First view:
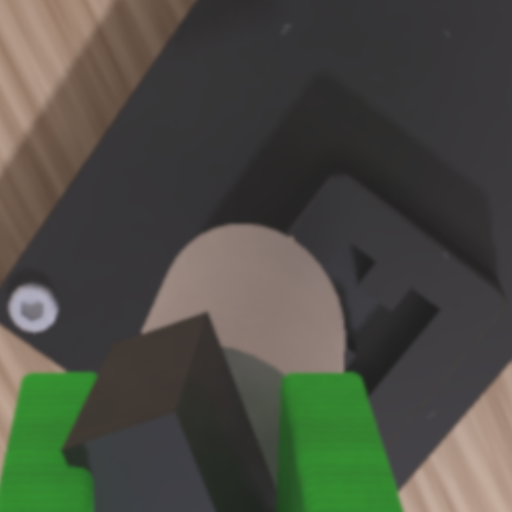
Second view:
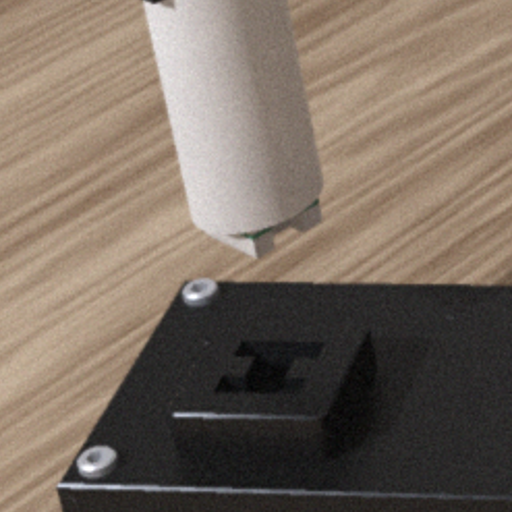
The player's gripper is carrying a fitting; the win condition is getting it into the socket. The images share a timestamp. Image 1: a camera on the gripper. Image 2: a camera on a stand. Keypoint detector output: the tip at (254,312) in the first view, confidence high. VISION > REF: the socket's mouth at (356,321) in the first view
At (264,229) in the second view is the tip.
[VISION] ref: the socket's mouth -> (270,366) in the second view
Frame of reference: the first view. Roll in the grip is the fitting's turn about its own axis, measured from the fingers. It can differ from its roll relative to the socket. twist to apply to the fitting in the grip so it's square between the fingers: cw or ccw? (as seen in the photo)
cw

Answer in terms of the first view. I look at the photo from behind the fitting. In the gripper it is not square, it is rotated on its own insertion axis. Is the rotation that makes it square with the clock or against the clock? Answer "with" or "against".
with

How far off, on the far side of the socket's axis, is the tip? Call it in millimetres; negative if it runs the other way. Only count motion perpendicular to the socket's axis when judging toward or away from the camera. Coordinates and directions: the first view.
-6

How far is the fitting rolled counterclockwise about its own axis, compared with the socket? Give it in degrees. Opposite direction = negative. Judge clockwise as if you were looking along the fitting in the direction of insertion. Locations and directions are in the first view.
-33

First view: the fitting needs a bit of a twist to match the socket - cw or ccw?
ccw

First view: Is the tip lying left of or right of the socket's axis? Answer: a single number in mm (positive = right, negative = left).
-13

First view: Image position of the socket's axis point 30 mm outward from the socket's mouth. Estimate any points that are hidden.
(362,395)

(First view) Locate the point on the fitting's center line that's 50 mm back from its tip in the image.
(220,471)

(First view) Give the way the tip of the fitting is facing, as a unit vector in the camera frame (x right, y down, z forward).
[0.12, -0.38, 0.92]

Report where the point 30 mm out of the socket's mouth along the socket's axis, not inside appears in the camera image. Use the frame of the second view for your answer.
(239,218)

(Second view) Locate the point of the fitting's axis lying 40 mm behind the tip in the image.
(221,24)

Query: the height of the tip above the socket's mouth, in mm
19 mm

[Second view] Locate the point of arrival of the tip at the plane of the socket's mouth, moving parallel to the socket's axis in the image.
(283,321)

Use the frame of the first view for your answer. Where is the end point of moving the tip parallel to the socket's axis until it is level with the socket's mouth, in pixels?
(261,272)
